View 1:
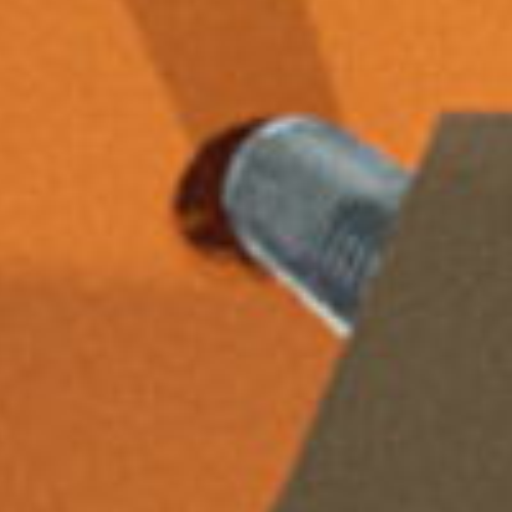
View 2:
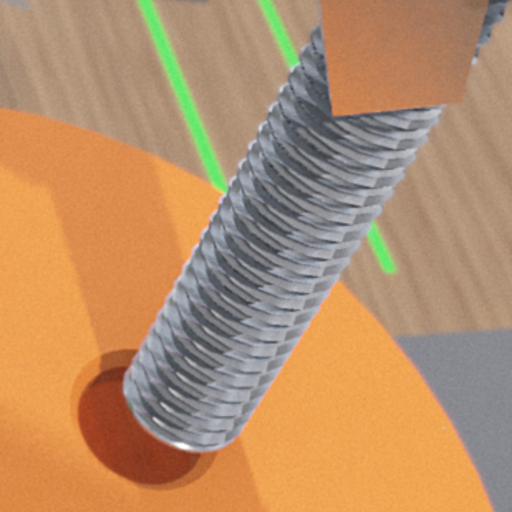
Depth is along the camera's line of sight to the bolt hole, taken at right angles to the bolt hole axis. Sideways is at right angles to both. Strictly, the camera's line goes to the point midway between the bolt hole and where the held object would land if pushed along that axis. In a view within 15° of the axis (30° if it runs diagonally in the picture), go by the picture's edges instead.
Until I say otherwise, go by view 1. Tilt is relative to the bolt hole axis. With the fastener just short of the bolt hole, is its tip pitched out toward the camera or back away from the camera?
Back away from the camera
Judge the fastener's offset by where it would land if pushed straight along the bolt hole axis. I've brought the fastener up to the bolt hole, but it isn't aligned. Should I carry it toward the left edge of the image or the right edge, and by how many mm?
The left edge, 4.3 mm
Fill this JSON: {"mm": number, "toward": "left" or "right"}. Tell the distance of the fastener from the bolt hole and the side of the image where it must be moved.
{"mm": 4.3, "toward": "left"}
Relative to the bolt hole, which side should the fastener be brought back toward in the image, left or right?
Left
